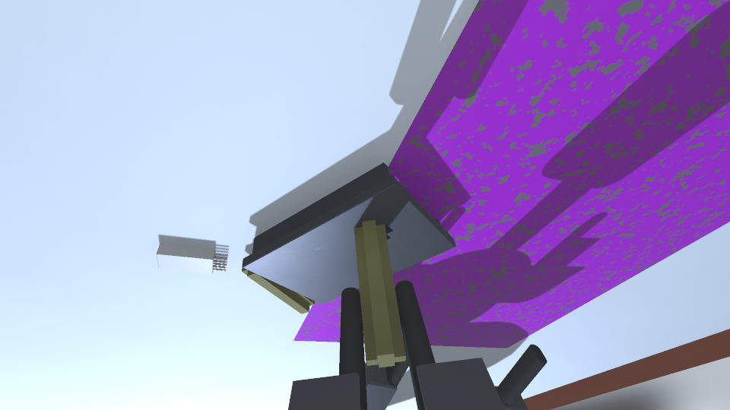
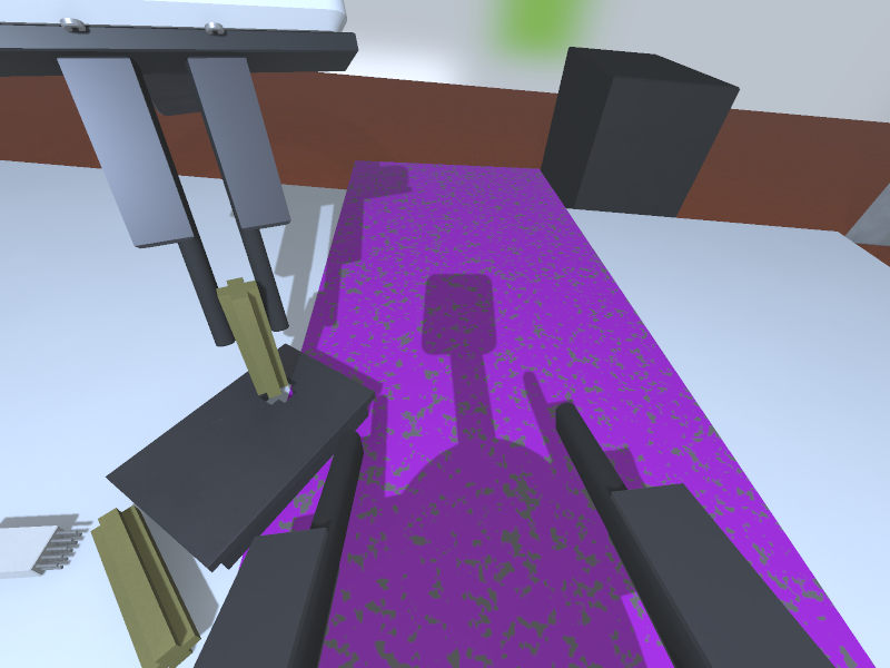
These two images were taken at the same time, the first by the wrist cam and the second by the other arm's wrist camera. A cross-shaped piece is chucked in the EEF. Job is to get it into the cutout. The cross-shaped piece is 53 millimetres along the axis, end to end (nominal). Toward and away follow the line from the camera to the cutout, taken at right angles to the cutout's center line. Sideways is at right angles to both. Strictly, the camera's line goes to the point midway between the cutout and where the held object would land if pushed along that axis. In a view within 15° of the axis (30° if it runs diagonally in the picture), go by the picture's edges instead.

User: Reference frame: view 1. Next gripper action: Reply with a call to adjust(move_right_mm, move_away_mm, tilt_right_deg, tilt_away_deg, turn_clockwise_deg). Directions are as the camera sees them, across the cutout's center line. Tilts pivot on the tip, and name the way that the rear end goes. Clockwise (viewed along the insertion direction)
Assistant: adjust(2.0, 3.4, 0, 0, -31)
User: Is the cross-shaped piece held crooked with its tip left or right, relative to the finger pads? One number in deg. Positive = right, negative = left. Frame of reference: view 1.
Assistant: 0
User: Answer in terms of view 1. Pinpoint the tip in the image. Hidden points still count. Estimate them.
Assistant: (369, 230)
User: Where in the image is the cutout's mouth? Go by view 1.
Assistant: (374, 233)
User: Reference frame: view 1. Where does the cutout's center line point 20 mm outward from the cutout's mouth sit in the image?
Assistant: (380, 275)
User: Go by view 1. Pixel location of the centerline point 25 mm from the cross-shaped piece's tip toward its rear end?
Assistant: (376, 283)
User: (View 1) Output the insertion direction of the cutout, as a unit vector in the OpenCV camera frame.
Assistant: [-0.09, -0.76, 0.64]
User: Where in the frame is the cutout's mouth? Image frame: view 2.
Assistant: (279, 390)
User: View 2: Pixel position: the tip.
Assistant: (272, 386)
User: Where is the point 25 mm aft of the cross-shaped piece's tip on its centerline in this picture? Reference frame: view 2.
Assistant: (257, 345)
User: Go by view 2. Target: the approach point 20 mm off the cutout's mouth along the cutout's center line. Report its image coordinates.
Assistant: (267, 358)
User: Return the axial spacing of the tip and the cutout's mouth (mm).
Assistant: 0.2
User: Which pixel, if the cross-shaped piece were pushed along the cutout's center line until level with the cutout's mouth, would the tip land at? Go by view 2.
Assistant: (272, 386)
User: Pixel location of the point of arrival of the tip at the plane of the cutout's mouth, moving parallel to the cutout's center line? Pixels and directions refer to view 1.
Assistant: (369, 229)
